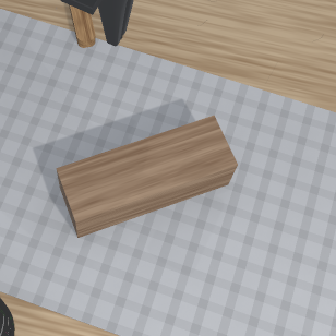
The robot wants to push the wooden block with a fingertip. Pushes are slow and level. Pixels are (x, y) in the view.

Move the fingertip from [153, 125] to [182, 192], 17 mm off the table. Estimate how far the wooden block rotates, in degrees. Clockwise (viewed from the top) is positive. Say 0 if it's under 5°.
41
